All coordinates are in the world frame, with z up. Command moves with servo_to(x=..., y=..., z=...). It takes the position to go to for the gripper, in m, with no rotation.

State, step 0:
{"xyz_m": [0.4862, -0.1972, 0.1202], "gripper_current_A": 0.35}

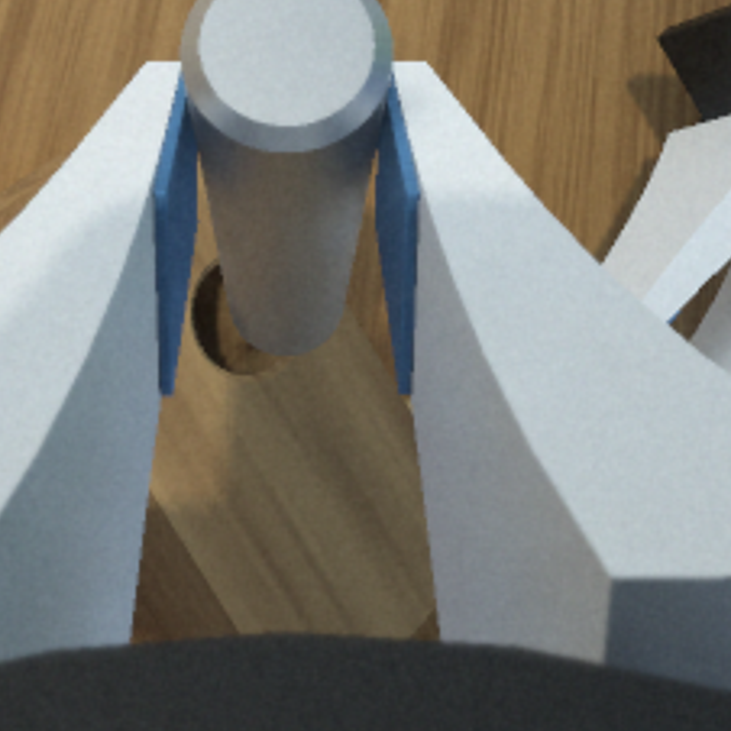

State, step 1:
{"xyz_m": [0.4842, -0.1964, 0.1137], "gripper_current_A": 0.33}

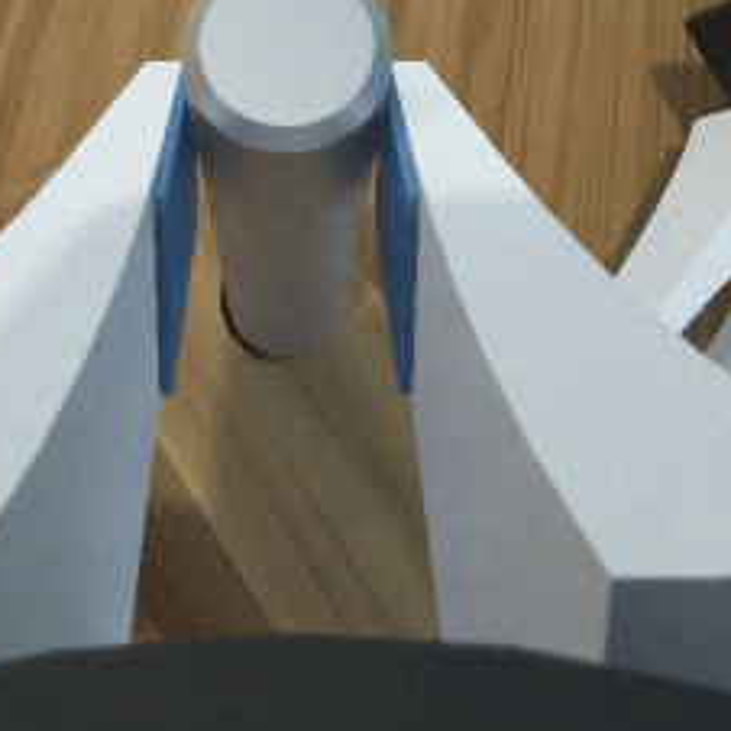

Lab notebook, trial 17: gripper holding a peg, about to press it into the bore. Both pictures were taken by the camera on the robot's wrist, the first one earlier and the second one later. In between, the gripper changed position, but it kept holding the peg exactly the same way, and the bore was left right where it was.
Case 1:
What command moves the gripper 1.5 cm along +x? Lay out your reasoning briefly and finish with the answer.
Now at [0.4842, -0.1964, 0.1137]
Move by [0.0150, 0.0000, 0.0000]
x: 0.4842 + 0.0150 = 0.4992
y: -0.1964 + 0.0000 = -0.1964
z: 0.1137 + 0.0000 = 0.1137
So: servo_to(x=0.4992, y=-0.1964, z=0.1137)
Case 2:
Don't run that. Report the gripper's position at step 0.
[0.4862, -0.1972, 0.1202]
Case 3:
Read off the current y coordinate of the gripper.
-0.1964 m
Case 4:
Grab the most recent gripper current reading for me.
0.33 A
